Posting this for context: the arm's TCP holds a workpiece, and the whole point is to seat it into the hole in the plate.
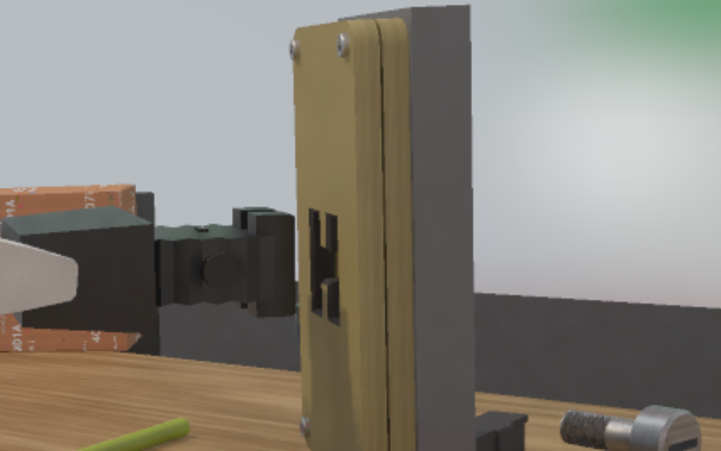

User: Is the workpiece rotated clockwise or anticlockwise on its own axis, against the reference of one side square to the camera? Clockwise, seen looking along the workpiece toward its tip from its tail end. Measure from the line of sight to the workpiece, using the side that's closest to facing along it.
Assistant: clockwise

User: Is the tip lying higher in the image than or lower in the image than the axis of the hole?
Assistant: higher

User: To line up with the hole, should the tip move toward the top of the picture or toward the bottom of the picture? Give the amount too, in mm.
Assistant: down, 2.0 mm

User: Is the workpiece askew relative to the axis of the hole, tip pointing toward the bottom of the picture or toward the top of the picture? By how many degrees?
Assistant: down, 1°

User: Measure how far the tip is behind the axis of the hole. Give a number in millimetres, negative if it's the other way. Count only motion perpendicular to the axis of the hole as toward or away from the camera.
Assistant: -0.2
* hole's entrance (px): (323, 265)
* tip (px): (282, 259)
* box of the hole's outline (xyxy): [310, 212, 338, 320]
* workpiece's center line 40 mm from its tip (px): (119, 265)
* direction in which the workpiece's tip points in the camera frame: [0.99, -0.04, 0.13]
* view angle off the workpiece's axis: 75°
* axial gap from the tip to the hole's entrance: 10.1 mm
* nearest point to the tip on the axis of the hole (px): (283, 268)
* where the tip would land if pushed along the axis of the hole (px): (323, 257)
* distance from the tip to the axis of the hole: 2.0 mm
